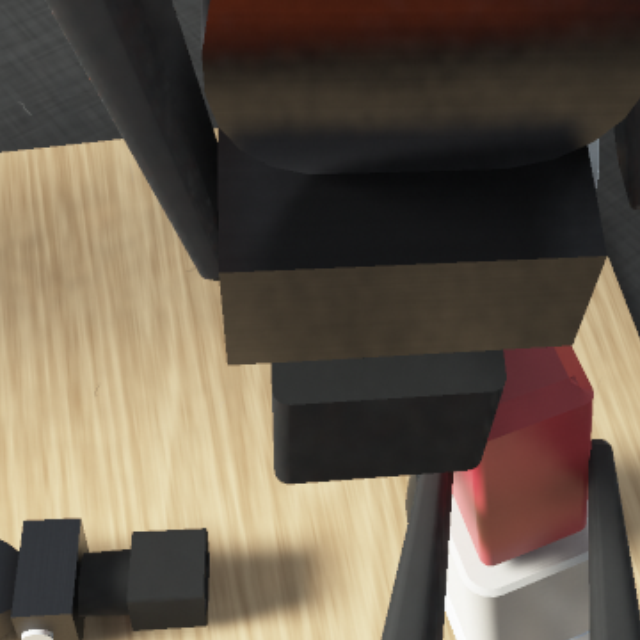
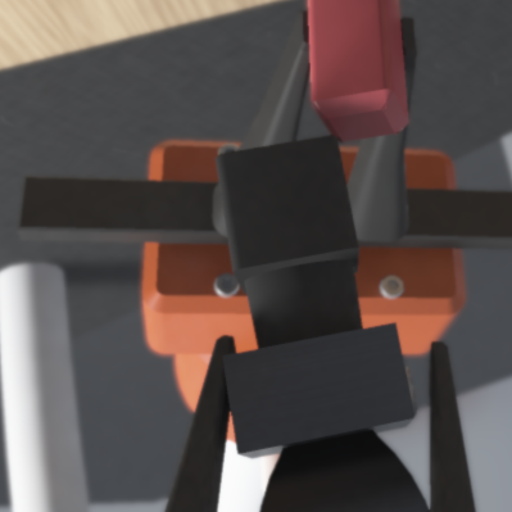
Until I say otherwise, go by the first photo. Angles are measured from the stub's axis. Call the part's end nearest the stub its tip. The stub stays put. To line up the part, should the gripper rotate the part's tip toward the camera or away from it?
Rotate the tip 7° toward the camera.

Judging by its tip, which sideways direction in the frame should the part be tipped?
Right

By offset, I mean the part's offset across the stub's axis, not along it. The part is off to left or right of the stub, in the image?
Left

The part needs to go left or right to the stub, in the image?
Right

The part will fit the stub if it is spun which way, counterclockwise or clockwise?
counterclockwise

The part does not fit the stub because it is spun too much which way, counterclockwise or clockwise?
clockwise

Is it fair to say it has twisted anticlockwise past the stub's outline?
No

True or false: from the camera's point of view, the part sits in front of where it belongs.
True

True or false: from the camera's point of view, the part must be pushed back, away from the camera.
True

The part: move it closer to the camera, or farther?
Farther
